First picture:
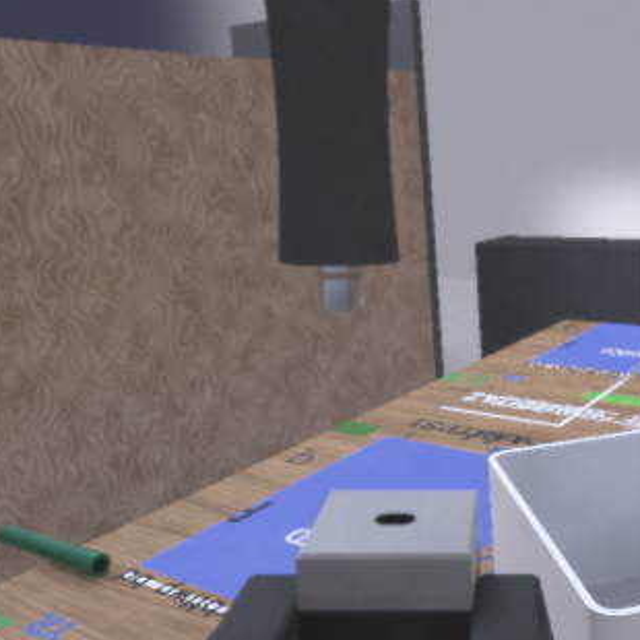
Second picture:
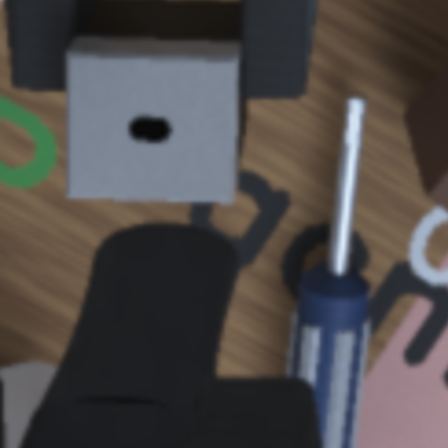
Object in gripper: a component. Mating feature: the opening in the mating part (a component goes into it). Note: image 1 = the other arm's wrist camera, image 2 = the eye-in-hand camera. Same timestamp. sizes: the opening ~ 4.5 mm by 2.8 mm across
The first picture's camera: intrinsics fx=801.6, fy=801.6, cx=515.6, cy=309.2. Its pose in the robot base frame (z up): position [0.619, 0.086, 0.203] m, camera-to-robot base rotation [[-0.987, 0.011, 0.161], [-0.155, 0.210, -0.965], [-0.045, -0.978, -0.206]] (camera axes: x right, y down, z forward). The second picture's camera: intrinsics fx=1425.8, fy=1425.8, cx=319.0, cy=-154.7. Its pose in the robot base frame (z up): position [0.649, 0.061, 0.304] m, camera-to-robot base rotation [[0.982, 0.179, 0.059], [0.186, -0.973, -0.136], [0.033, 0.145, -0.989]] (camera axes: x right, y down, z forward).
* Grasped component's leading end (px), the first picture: [341, 308]
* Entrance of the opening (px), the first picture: [395, 519]
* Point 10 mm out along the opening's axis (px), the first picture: [392, 430]
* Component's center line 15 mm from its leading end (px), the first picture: [334, 159]
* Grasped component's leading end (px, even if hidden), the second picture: [174, 237]
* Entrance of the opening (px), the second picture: [149, 129]
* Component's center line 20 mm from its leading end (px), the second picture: [143, 353]
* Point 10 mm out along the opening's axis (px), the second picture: [136, 165]
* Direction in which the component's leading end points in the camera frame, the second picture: [0.01, -0.15, 0.99]
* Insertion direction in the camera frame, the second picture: [0.01, -0.15, 0.99]
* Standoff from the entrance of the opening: 22.7 mm
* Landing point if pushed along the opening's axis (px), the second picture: [199, 144]
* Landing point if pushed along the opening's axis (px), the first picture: [350, 513]
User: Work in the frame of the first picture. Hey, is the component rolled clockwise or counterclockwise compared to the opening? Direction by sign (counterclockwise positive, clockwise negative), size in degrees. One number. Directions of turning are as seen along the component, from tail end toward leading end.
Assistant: 0
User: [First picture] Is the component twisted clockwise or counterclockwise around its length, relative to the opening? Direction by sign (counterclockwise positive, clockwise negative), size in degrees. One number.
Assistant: 0
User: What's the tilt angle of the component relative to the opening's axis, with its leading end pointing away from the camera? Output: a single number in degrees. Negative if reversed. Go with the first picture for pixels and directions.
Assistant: 0
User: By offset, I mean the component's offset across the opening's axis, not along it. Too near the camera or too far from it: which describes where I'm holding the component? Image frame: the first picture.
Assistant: Too far from it.
